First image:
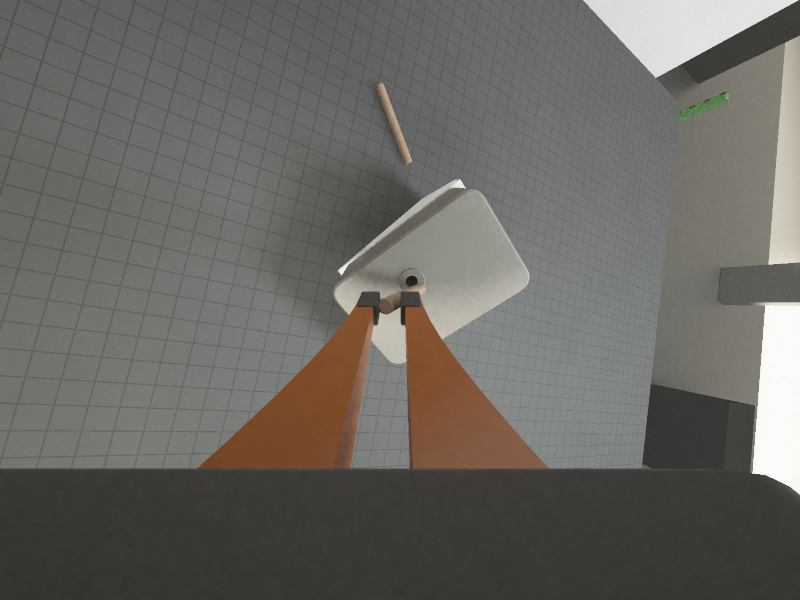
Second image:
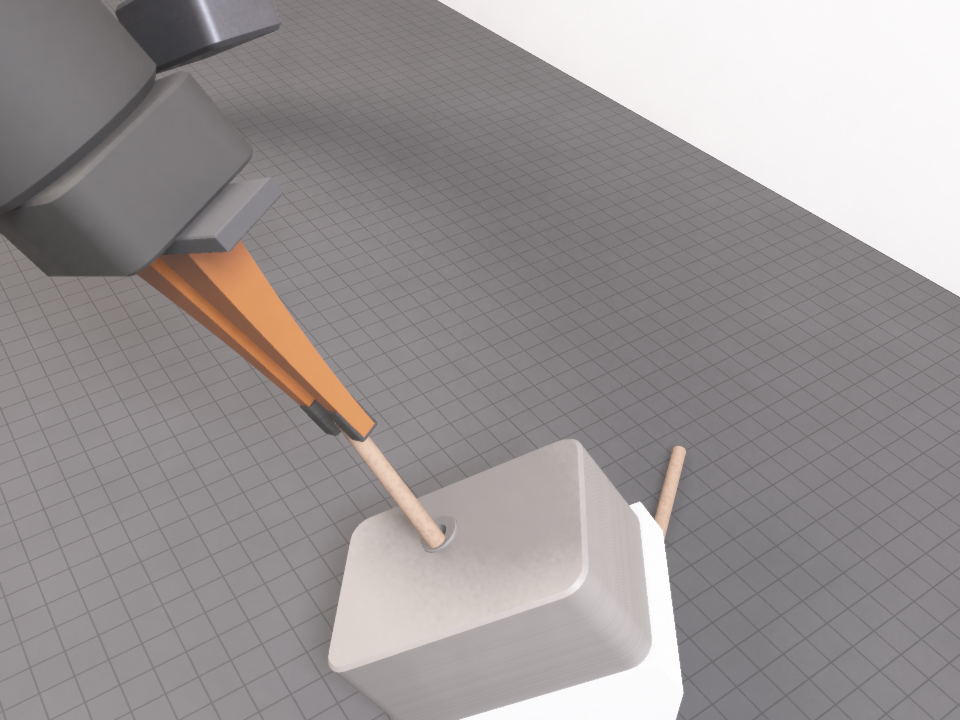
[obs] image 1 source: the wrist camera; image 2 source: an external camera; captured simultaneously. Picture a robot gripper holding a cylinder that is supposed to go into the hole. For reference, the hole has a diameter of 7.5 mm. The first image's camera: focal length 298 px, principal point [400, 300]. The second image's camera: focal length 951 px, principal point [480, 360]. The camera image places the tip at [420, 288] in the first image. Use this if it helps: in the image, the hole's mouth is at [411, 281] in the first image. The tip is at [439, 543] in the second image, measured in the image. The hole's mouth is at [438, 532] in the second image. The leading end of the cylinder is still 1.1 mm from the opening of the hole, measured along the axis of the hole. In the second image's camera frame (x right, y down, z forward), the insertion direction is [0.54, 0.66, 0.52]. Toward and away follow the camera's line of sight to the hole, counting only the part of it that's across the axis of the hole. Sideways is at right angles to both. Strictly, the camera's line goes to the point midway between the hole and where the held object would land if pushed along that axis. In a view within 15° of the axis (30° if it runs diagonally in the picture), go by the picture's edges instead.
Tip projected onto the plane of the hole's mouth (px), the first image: [420, 288]
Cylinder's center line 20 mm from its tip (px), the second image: [407, 502]
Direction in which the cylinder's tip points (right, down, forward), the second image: [0.58, 0.80, 0.18]

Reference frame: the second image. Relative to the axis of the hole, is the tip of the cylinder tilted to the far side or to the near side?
Near side

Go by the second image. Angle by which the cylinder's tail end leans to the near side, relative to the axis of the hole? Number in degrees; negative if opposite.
-20
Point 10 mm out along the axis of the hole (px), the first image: [412, 286]

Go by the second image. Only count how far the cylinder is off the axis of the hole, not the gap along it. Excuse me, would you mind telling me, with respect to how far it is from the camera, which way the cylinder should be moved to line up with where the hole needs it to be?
Farther from the camera

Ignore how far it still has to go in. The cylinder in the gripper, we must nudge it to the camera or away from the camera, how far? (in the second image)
Away from the camera, 6.6 mm.
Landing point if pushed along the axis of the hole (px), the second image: [440, 545]
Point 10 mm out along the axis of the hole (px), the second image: [423, 517]
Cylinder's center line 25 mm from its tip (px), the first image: [410, 293]
